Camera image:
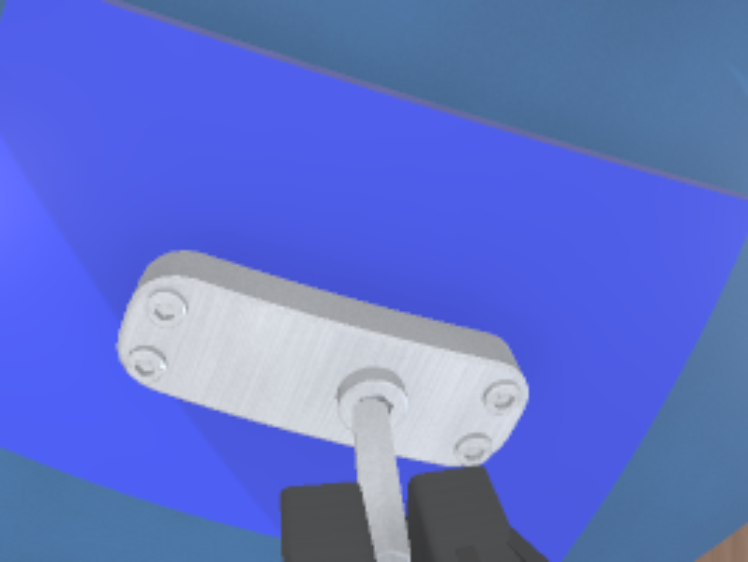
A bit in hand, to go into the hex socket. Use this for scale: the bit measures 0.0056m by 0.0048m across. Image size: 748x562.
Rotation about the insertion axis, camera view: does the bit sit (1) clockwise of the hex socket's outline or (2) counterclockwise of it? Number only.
2
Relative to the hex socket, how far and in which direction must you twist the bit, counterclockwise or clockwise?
Twist it 21° clockwise.
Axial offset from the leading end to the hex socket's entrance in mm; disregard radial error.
3.4 mm
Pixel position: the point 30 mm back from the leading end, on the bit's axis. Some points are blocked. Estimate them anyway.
(386, 556)
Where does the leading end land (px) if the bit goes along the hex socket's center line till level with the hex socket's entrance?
(367, 398)
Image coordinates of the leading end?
(369, 411)
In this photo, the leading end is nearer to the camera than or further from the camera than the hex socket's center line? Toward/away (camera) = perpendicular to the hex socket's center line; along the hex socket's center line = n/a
nearer
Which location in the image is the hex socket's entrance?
(373, 409)
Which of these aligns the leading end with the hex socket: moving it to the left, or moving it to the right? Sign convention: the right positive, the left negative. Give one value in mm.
+0.6
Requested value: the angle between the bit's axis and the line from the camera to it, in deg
36°
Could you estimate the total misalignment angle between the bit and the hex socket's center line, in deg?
0°
